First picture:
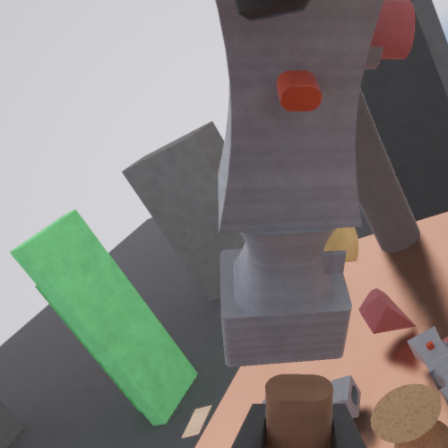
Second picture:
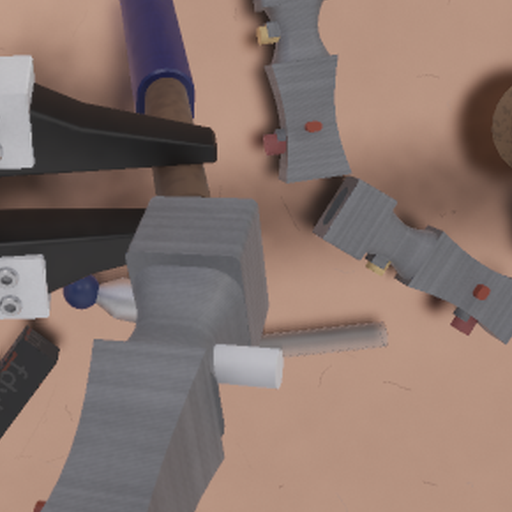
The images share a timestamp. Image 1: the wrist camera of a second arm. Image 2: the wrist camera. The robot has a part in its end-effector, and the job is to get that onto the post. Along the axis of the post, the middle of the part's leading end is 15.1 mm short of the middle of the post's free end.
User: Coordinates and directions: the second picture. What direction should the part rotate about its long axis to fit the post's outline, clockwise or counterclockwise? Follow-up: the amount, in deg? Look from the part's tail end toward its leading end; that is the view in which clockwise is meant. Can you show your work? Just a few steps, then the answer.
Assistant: Across its leading end, its midline runs from (159,251) to (264,256)
Matched to the post, that would run from (159,244) to (264,263)
So it's rolled about 10° counterclockwise
Final answer: clockwise, 10°

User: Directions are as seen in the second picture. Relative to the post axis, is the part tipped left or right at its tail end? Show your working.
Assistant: Leading end at (210,253)
50 mm back along its center line: (140,458)
If it were straight, that would be at (254,456)
The difference has a component of 112.4 px left
At about 6.68 px/mm, that's 112.4 / 6.68 = 16.8 mm
Its tail end leans asin(16.8 / 50) = 20° that way, so its leading end points right
Final answer: left

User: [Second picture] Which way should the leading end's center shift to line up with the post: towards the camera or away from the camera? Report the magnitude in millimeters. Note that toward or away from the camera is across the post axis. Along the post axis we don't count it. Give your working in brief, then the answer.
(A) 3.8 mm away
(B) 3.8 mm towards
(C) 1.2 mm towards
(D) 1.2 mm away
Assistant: The second picture: leading end at (210,253), post at (188,227)
The first picture: leading end at (281,328), post at (299,387)
Let g be the gap along the axis, d the offset away from the second picture's camera, and s the offset to the right in the second picture
s ≈ 3.3 mm
In the second picture it looks 5.8 mm out along the axis: 0.59 g + 0.81 d - 0.01 s = 5.8
In the first picture it looks -4.3 mm across the axis (right is positive): 0.99 d - 0.17 s = -4.3
Solving: g = 15.1 mm, d = -3.8 mm
Final answer: A

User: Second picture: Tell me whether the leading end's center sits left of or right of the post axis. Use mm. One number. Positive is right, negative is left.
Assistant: 3.3
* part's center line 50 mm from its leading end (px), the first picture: (288,140)
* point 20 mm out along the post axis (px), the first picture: (299,315)
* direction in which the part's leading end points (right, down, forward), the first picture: [-0.05, 0.74, 0.67]
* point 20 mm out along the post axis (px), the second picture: (199,288)
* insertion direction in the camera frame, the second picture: [-0.02, -0.58, 0.82]
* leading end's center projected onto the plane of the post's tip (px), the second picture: (201,209)
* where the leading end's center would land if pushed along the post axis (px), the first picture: (282,380)

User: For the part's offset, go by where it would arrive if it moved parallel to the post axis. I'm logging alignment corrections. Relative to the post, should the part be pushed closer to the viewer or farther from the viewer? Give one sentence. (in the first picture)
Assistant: It should be pushed closer to the viewer.
